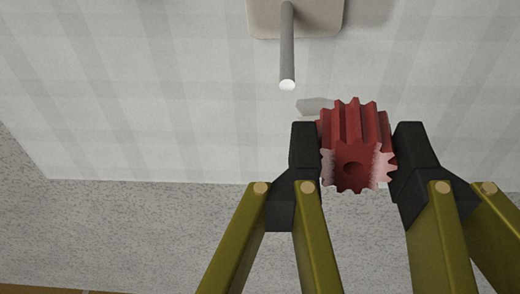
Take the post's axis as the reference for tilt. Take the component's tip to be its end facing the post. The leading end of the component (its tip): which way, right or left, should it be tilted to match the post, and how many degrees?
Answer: Left, 4°

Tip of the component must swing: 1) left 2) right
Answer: 1

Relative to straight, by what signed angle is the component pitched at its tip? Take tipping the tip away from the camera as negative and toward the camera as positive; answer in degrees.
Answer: -6°

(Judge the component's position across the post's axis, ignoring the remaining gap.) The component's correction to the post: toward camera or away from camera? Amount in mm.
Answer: Toward camera, 11.4 mm.

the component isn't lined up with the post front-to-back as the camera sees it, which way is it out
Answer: back, away from the camera

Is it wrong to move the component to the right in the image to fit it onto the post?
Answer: Yes

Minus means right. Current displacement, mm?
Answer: -25.8 mm

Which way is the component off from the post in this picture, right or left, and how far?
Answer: Right, 25.8 mm
